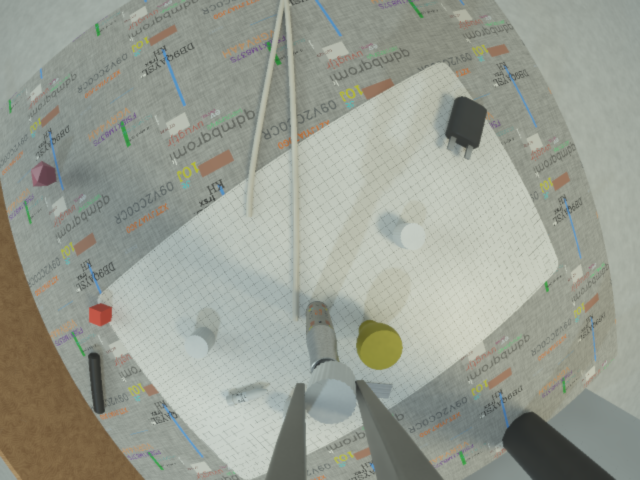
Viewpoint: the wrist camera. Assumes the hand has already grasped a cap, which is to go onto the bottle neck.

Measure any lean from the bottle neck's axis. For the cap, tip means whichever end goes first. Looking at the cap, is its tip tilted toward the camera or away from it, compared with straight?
away

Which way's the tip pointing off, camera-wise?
Away from the camera.

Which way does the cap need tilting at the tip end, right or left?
Left

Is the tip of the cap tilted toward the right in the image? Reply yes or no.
yes

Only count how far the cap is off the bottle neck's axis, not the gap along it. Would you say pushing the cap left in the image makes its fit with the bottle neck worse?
No

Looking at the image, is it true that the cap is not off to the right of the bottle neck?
No

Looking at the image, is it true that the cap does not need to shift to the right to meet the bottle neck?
Yes
